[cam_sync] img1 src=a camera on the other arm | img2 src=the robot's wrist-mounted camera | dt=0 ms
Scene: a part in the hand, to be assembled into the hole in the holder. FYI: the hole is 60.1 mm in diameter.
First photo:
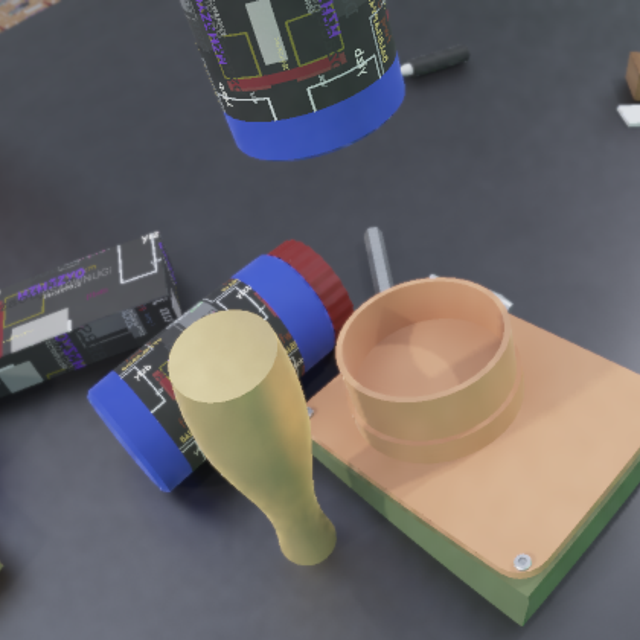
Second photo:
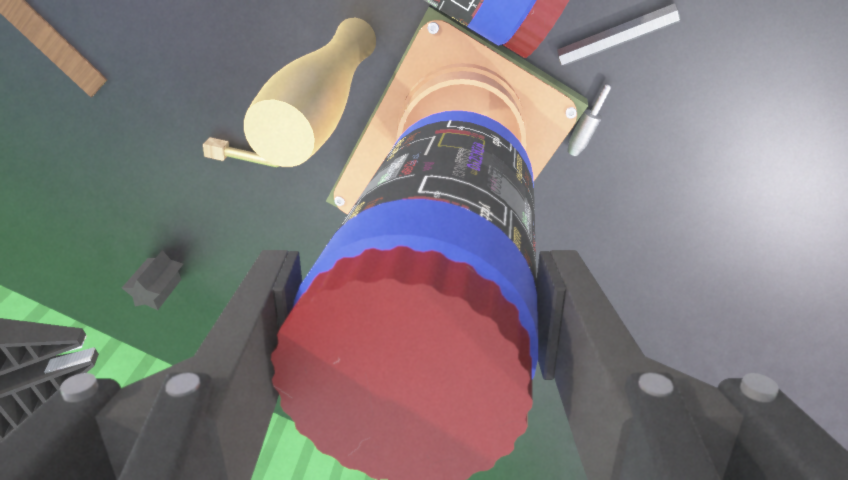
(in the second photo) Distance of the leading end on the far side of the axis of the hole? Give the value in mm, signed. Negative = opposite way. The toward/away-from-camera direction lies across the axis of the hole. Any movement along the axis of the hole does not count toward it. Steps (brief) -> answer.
The second photo: leading end at [458, 182], hole at [460, 145]
The first photo: leading end at [320, 114], hole at [421, 334]
Let g be the gap along the axis, d the offset away from the second photo's camera, and s the offset to the right in the second photo
s ≈ -0.4 mm
In the second photo it looks 12.8 mm out along the axis: 0.29 g + 0.96 d = 12.8
In the first photo it looks 70.3 mm out along the axis: 0.75 g - 0.28 d + 0.6 s = 70.3
Solving: g = 89.0 mm, d = -13.6 mm
=> -13.6
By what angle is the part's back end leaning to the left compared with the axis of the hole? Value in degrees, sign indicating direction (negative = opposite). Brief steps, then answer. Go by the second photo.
Leading end at [458, 182]
50 mm back along its center line: [439, 248]
If it were straight, that would be at [455, 248]
The difference has a component of 16.5 px to the left
At about 3.67 px/mm, that's 16.5 / 3.67 = 4.5 mm
Its back end leans asin(4.5 / 50) = 5° that way, so its leading end points to the right
=> 5
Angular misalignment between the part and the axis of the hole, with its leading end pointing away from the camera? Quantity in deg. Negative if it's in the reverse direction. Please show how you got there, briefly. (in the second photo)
If it were straight, the part would be seen about 21° from end-on
It's seen about 22° from end-on
Its back end leans 22 - 21 = 1° further from the camera, so its leading end points nearer to the camera
=> -1
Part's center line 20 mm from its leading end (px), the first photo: [301, 55]
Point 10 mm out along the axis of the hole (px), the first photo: [416, 313]
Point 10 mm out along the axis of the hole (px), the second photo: [460, 151]
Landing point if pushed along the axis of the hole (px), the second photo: [460, 117]
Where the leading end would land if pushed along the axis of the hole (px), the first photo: [385, 333]
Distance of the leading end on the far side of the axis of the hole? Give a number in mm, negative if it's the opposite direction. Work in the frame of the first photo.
6.0
